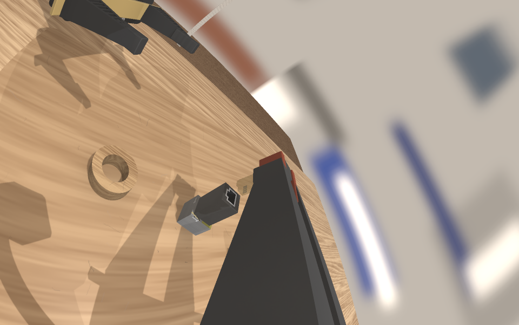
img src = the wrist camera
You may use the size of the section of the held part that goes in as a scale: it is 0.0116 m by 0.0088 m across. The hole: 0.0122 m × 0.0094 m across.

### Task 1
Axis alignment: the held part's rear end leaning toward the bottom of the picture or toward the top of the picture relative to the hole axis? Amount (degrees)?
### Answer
7° down
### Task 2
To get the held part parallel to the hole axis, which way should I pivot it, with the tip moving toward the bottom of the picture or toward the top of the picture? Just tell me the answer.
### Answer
down
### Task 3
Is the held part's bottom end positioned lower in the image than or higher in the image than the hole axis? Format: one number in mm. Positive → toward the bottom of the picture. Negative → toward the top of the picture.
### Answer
-3.4
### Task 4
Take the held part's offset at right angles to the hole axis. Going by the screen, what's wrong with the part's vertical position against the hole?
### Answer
It's high
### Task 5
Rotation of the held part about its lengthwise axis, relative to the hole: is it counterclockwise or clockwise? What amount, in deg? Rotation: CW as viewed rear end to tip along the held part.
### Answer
Hard to tell from this view: somewhere between 12° clockwise and 18° counterclockwise. A closer look or another angle would help.
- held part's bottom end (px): (240, 187)
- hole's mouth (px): (231, 197)
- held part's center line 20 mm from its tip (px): (263, 178)
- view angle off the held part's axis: 65°
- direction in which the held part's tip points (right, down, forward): [-0.88, 0.37, 0.29]
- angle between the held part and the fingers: 90°
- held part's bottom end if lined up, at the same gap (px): (243, 190)
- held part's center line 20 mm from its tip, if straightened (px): (261, 176)
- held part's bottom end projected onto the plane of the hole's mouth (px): (228, 194)
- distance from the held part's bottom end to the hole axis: 4.0 mm
